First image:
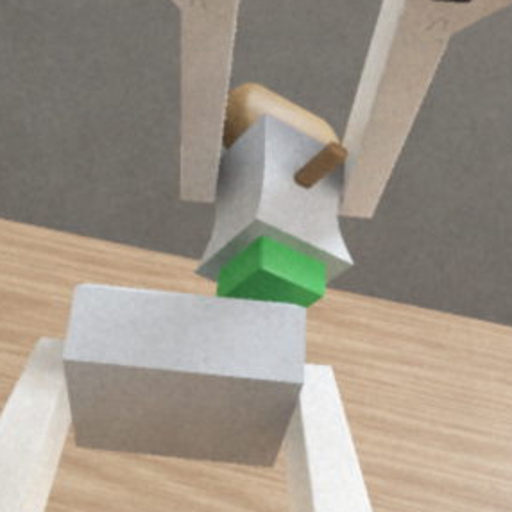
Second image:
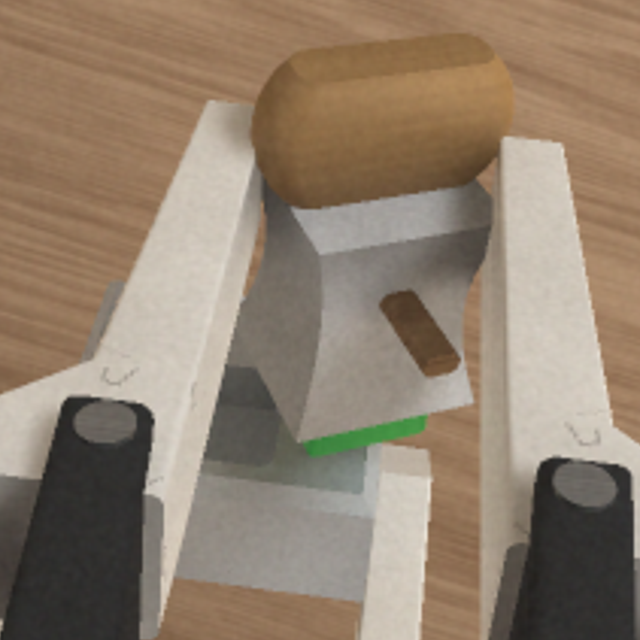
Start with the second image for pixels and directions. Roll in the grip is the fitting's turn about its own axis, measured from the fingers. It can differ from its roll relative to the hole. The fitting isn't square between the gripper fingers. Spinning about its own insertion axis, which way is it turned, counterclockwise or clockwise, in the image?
counterclockwise
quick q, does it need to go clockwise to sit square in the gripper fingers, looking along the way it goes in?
yes
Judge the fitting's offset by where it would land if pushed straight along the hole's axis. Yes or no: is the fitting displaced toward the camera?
Yes
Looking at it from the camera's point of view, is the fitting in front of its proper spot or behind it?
front
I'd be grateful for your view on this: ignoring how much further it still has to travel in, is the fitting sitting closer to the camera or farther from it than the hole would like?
closer
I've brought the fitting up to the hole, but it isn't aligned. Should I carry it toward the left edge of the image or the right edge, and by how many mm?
The left edge, 15.5 mm
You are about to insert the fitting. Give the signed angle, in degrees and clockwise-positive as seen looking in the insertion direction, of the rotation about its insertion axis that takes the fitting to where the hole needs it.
+28°
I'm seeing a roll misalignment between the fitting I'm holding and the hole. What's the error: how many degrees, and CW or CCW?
28° CCW
